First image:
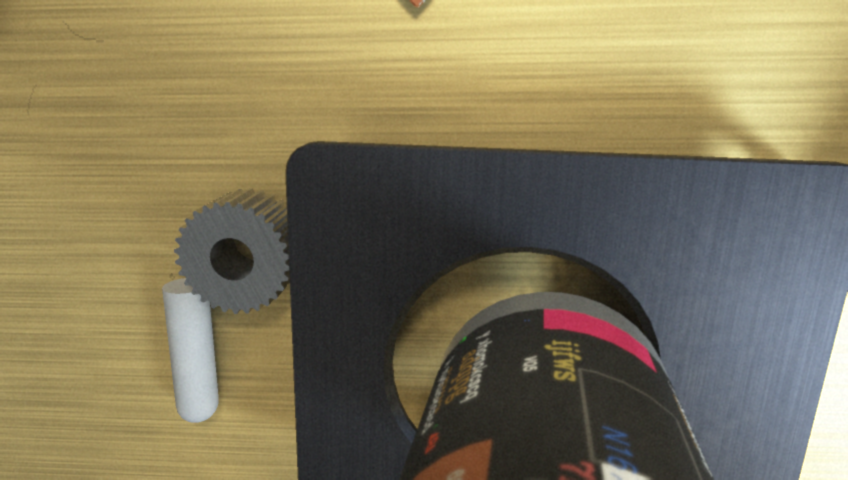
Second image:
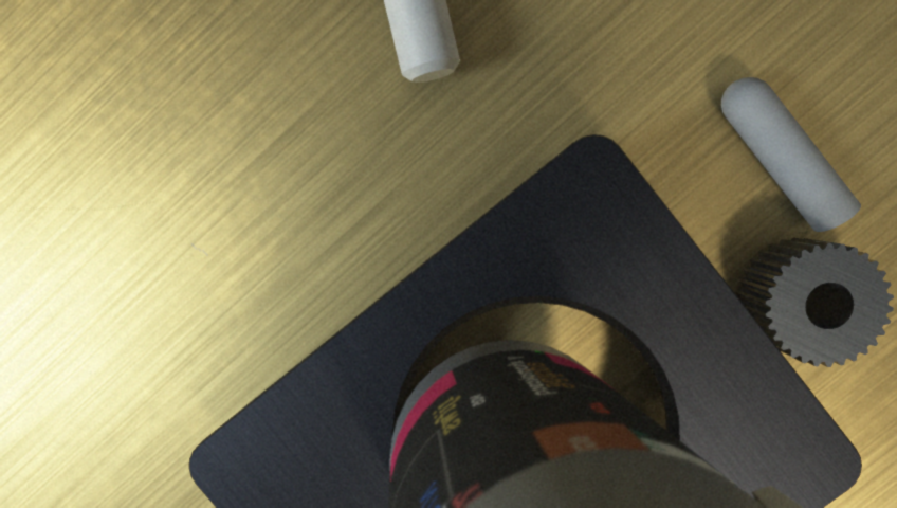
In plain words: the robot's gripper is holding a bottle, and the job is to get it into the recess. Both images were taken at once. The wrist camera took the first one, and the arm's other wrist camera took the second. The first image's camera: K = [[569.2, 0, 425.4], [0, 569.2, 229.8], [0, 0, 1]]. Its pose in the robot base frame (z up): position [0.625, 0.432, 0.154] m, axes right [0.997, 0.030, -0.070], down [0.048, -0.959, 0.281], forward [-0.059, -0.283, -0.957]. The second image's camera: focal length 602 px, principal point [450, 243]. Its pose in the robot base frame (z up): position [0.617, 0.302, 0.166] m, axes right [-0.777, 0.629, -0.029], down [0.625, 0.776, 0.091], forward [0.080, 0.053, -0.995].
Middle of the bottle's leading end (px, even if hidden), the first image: [549, 394]
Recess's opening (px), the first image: [519, 377]
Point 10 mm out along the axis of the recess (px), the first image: [523, 400]
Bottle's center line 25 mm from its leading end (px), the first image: [550, 459]
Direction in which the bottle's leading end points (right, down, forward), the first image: [0.19, -0.24, 0.95]
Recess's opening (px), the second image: [535, 437]
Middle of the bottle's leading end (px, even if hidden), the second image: [507, 454]
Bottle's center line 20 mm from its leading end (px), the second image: [525, 493]
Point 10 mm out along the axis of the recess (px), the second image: [540, 456]
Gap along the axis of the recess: 3.3 mm
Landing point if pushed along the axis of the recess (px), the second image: [506, 447]
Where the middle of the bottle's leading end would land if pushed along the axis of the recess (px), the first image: [547, 387]
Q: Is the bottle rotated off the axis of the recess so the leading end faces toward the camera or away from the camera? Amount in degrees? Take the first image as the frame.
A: Away, 3.7°
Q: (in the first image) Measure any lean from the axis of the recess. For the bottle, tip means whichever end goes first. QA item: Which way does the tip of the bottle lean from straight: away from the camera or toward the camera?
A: The tip leans 3.7° away from the camera.
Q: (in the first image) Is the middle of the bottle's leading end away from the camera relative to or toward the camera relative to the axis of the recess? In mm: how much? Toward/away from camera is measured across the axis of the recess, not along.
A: Away, 4.0 mm
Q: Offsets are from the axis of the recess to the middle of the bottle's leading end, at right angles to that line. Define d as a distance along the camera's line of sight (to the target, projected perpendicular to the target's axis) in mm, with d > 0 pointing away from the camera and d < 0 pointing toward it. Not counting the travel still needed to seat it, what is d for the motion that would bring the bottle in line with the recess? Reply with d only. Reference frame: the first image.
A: -4.0
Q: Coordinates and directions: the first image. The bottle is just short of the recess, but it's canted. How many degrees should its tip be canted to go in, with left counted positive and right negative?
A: +6.3°
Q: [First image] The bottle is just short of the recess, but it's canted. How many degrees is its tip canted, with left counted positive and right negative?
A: -6.3°
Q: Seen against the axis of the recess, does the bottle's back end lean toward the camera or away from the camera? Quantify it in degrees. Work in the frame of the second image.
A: Toward, 1.5°
